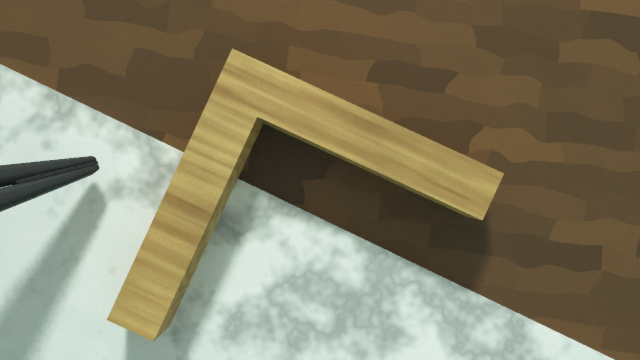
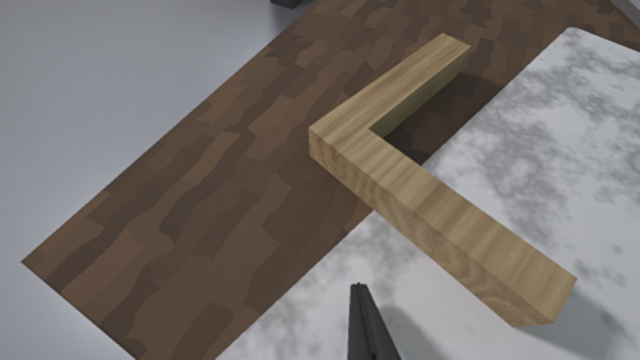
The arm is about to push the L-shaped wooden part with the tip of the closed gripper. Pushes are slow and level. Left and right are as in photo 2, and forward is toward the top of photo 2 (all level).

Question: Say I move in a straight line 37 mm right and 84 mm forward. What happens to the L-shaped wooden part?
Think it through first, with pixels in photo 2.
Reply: The push goes from (357, 290) to (402, 160).
In photo 2, it goes mostly up.
The center of mass is at (409, 143). Projected to the push's height, it's at (407, 147).
The push's line passes through the center of mass.
Pushing up, through the center of mass, slides it with almost no turn.
Answer: It slides along with almost no turn.

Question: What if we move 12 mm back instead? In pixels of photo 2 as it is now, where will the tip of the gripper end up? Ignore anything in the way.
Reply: (359, 315)

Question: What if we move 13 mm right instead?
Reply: (381, 290)

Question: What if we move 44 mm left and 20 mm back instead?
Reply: (269, 334)

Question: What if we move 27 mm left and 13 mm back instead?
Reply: (306, 317)
